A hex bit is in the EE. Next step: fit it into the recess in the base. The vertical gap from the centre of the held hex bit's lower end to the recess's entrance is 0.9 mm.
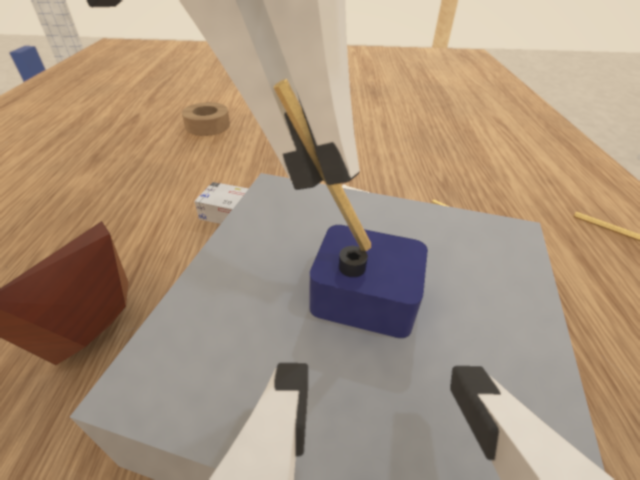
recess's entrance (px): x=353, y=255
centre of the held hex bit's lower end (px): x=366, y=247
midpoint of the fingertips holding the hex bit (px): x=326, y=182
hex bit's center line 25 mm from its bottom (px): x=336, y=190
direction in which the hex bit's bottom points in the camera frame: [0.44, 0.71, 0.55]
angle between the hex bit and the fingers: 16 deg
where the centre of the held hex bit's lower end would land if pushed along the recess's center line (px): x=366, y=249
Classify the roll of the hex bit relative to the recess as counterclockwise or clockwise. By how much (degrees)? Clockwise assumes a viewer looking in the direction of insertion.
Hard to tell from this view: somewhere between 1 deg counterclockwise and 29 deg counterclockwise. A closer look or another angle would help.
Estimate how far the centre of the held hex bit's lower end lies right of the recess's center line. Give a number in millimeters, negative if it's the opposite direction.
4.0
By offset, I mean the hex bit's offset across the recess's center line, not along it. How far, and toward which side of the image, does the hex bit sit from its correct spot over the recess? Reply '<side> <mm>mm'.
right 4.0mm
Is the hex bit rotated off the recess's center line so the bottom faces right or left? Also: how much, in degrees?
right, 27 deg
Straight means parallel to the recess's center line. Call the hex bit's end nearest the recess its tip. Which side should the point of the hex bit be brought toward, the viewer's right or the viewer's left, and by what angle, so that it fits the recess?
The viewer's left, 27°
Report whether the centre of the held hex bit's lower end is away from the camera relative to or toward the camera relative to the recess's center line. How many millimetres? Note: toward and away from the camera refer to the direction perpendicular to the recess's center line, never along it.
away, 3.8 mm
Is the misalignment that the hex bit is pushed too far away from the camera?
Yes
